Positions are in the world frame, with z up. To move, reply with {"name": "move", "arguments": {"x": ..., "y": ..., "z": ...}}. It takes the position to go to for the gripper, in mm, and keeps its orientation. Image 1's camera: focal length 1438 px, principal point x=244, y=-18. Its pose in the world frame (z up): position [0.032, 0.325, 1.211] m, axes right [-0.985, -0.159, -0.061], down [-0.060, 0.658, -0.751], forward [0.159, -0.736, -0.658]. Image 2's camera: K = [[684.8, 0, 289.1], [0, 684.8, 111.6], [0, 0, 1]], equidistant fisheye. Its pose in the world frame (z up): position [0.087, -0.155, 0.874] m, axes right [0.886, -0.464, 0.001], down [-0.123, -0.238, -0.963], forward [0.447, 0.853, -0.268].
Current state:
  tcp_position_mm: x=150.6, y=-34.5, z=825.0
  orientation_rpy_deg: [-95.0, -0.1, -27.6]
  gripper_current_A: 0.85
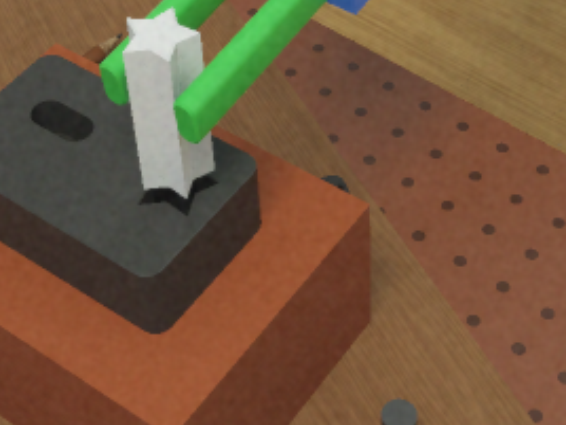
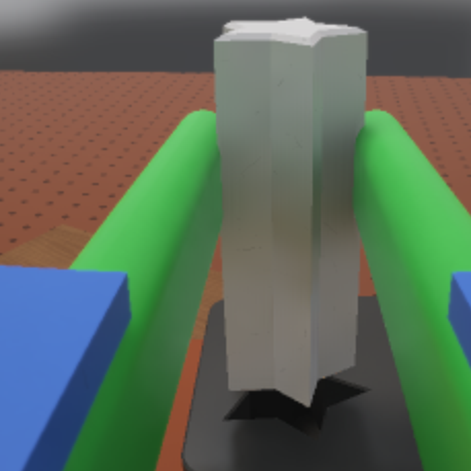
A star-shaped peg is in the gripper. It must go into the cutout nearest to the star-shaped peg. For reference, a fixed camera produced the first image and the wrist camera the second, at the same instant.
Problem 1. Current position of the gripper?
x=150.6, y=-34.5, z=825.0
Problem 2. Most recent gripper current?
0.85 A
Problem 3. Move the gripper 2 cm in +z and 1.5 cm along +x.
{"name": "move", "arguments": {"x": 165.6, "y": -34.5, "z": 845.0}}
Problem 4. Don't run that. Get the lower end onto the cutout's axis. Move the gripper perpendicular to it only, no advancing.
{"name": "move", "arguments": {"x": 151.7, "y": -34.6, "z": 825.0}}
